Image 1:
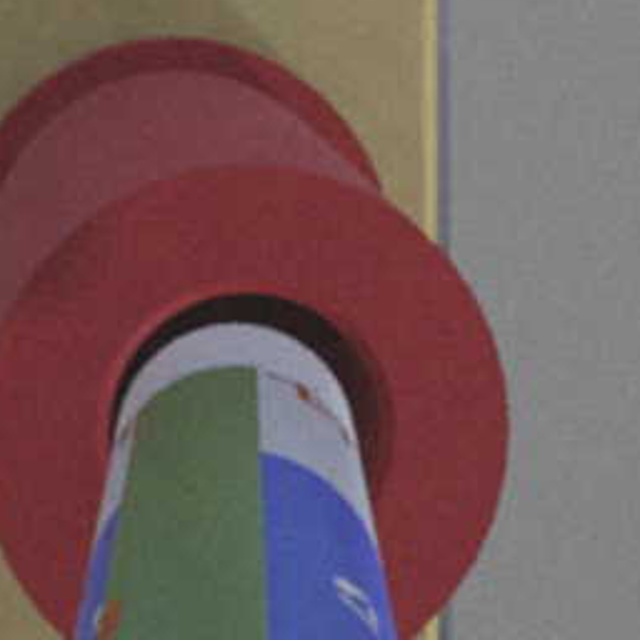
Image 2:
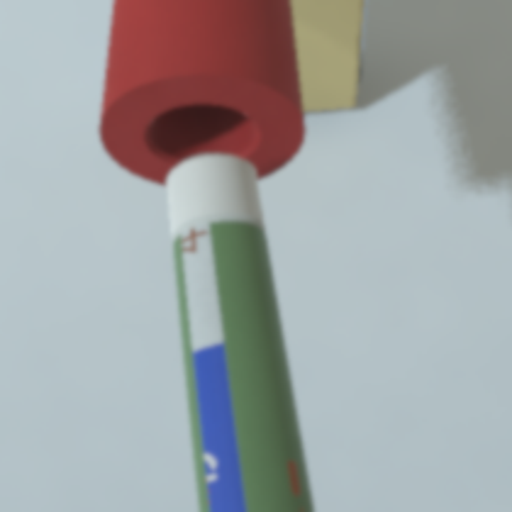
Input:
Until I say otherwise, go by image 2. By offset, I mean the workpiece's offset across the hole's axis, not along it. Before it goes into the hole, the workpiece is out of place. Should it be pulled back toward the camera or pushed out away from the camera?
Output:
Pulled back
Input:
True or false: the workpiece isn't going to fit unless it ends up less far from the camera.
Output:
True
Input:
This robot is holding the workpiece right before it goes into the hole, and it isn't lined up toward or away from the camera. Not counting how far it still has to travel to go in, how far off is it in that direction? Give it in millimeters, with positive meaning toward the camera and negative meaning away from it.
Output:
-0.8 mm
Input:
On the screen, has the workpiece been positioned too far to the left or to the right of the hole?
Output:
It has been positioned too far to the right.
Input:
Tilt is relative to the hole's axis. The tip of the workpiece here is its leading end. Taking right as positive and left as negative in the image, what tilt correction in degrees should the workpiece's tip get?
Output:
5°
